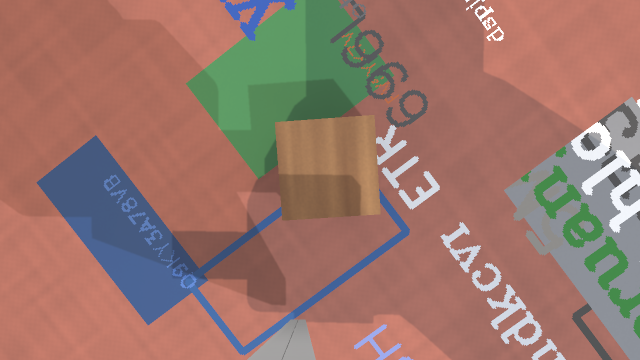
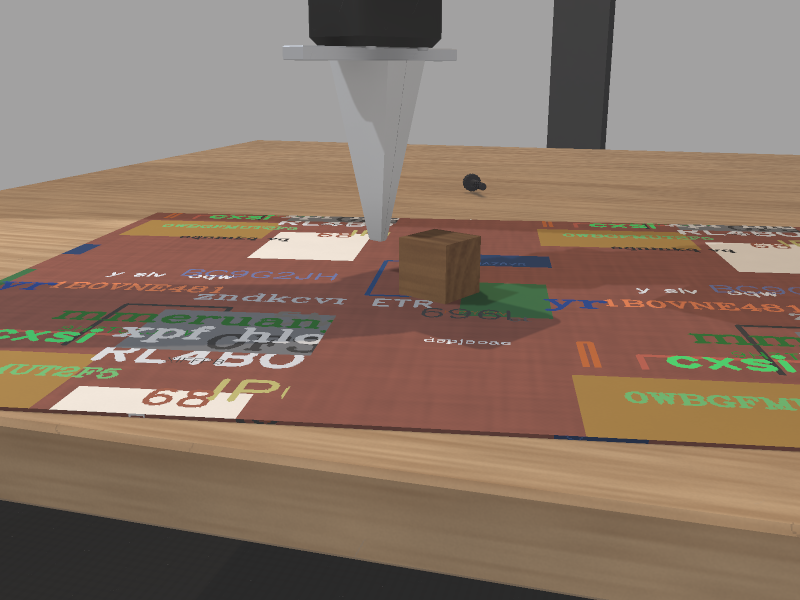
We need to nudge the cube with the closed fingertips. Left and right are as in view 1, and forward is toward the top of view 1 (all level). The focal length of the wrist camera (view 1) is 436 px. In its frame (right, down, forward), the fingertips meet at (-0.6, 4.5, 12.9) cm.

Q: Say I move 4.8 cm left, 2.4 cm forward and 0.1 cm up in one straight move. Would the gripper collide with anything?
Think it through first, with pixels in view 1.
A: Path of the gripper's tip: (298, 332) to (134, 250)
Height above the table: 1.6 cm to 1.7 cm
Nothing is in the way.
Answer: No.
